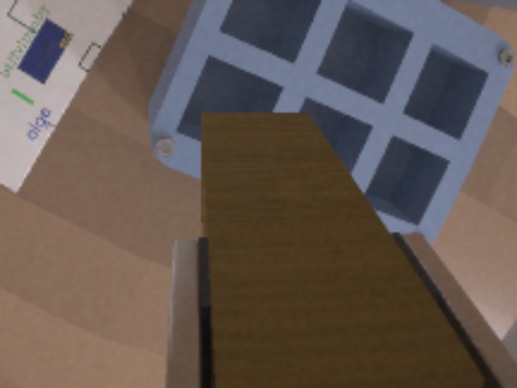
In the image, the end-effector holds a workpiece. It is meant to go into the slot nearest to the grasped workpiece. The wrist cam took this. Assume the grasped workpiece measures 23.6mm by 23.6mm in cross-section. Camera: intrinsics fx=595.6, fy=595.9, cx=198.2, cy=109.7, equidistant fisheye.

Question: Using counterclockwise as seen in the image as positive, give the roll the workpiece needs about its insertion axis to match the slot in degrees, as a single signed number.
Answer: -24
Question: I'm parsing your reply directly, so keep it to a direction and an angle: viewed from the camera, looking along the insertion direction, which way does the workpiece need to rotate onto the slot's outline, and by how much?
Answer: clockwise 24°
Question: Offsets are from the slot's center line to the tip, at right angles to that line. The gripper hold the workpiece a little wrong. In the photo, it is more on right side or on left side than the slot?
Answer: Left side
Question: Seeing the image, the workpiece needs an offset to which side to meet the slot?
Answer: The right
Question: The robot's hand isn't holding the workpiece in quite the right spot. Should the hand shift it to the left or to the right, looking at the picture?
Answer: It should shift it to the right.
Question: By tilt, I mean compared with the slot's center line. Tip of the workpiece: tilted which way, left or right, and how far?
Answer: 5° to the right
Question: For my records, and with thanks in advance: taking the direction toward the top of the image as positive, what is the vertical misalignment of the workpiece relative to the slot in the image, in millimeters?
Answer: -3.8 mm
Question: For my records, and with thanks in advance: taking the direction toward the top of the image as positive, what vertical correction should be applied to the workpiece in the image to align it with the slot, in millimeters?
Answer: +3.8 mm
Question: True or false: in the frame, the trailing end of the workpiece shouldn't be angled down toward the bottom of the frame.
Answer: True
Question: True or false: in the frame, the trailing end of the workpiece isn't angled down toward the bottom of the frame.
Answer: False
